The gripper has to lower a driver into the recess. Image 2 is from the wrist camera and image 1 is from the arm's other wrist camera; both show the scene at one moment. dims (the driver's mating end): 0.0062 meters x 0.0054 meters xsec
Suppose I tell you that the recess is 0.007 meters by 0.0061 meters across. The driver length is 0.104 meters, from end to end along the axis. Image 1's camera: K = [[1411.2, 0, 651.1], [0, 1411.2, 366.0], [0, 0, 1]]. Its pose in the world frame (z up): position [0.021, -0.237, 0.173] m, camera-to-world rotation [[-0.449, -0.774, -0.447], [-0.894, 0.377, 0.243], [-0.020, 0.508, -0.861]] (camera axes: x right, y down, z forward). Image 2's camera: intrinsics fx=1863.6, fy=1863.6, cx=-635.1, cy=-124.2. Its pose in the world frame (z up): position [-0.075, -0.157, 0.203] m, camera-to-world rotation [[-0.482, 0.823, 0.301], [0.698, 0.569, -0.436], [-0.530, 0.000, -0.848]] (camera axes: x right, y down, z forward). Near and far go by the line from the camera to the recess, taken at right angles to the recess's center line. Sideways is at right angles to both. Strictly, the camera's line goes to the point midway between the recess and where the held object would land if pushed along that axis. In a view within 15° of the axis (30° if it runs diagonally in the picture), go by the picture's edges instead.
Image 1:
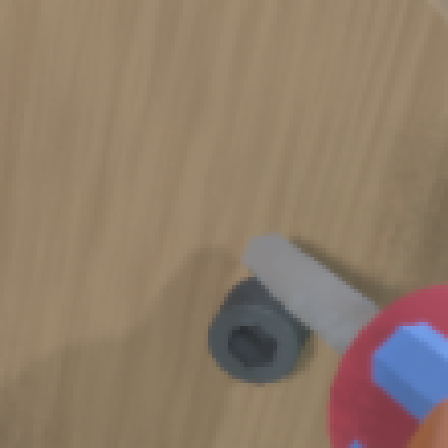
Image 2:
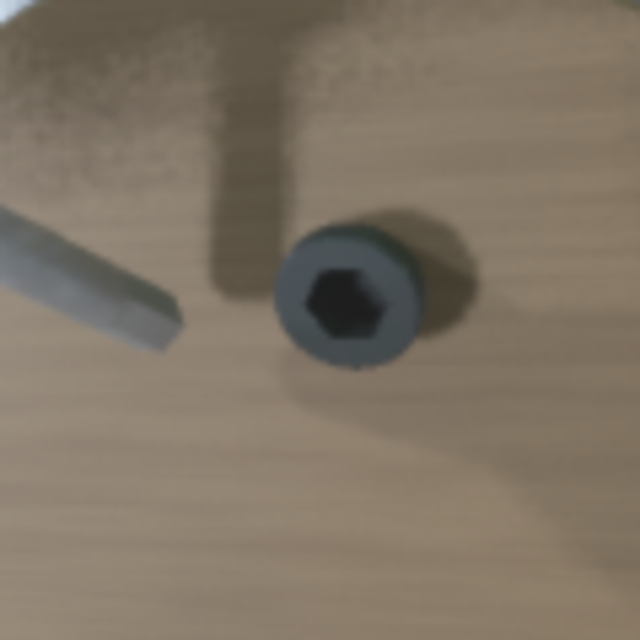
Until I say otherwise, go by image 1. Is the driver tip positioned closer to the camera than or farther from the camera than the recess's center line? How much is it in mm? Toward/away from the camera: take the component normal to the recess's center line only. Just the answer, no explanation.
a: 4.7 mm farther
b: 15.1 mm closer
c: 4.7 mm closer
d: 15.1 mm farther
b
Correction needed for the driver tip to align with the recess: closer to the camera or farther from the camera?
farther
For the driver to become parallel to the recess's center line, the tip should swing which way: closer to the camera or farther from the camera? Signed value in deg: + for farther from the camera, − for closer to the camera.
-26.0
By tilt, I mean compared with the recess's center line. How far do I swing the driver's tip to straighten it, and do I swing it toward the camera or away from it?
26.0°, toward the camera
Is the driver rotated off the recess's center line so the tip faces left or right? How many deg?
left, 21.9°
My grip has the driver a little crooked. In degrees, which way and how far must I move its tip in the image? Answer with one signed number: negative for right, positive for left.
-21.9°
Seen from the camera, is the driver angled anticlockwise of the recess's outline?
No
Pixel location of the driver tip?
[266, 255]
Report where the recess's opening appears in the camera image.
[252, 346]
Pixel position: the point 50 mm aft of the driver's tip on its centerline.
[425, 384]
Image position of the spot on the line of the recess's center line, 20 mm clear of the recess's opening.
[207, 430]
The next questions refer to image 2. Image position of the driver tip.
[156, 322]
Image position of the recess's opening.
[346, 303]
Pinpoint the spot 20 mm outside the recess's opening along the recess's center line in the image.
[325, 352]
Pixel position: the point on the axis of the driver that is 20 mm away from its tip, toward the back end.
[28, 259]
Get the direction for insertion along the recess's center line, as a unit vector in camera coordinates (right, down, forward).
[0.53, 0.00, 0.85]
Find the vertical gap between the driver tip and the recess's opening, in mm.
3.6 mm
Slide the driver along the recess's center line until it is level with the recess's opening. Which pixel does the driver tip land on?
[162, 315]
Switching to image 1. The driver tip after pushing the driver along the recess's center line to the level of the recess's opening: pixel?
[273, 243]
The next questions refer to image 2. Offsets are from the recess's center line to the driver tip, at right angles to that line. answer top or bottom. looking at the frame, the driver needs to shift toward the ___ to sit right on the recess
top
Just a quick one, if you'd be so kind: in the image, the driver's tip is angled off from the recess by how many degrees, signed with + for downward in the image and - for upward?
+23.4°
